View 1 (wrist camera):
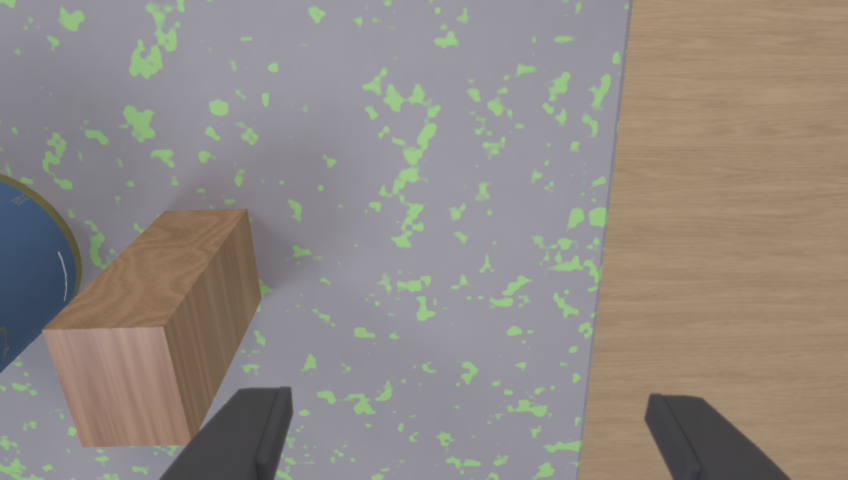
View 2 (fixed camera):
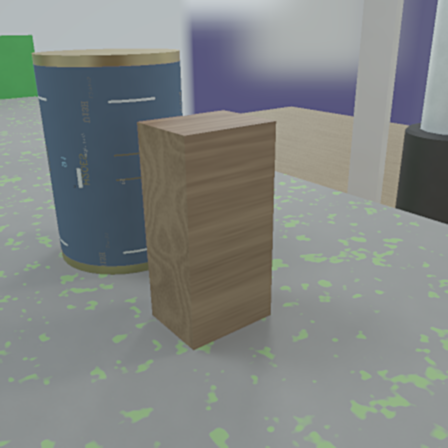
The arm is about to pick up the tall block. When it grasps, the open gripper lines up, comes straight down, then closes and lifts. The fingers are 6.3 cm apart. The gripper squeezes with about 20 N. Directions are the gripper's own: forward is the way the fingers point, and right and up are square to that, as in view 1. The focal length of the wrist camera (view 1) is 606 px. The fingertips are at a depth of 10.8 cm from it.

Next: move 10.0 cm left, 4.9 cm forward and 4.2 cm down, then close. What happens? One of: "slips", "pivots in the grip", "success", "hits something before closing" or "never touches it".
never touches it
